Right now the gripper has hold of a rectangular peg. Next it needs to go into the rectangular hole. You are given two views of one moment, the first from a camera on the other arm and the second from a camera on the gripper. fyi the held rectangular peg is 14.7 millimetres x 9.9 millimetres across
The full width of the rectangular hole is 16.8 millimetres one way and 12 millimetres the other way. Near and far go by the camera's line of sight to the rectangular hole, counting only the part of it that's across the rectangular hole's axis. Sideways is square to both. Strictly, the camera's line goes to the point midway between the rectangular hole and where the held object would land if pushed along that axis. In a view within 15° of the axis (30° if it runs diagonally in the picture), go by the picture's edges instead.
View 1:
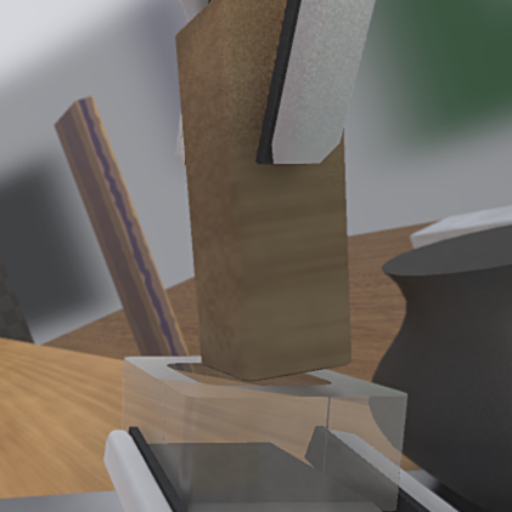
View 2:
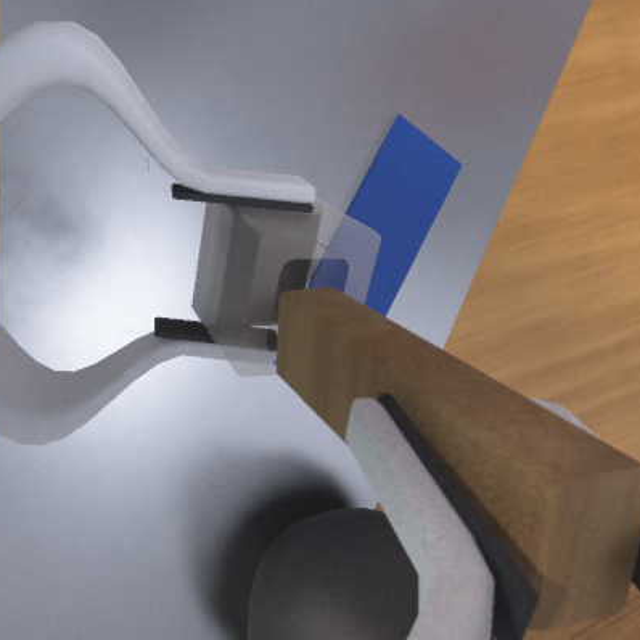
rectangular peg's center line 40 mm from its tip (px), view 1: [253, 56]
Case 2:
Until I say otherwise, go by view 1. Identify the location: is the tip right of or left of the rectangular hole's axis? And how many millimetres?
right, 3 mm
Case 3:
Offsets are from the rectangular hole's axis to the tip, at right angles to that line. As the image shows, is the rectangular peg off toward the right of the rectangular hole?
Yes
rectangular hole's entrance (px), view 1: [242, 372]
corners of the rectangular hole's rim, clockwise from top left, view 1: [160, 363], [271, 362], [342, 384], [205, 386]
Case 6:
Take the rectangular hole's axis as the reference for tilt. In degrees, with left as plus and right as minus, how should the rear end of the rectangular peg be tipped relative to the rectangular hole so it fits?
-6°
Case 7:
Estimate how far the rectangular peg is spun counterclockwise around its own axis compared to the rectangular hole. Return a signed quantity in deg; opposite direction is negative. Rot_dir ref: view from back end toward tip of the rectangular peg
5
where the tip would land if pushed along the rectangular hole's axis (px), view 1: [270, 373]
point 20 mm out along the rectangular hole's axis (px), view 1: [250, 225]
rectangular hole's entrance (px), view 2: [307, 306]
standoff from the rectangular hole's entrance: 1 mm
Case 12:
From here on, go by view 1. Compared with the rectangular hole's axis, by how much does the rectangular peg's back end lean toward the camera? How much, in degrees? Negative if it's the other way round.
6
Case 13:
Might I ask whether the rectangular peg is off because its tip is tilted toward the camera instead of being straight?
No
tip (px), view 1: [271, 364]
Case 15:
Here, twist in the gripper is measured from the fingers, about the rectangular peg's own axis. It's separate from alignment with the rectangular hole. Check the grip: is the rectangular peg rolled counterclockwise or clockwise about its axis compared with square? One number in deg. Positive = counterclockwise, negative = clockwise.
2
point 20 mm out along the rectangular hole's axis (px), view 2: [389, 382]
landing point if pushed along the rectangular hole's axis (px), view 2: [301, 327]
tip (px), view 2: [305, 331]
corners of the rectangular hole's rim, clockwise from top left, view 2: [282, 259], [352, 258], [329, 349], [263, 353]
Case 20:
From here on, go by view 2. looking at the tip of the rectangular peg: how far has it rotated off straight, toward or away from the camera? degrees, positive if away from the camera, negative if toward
+6°
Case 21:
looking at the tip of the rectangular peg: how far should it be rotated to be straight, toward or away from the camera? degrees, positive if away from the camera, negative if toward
-6°
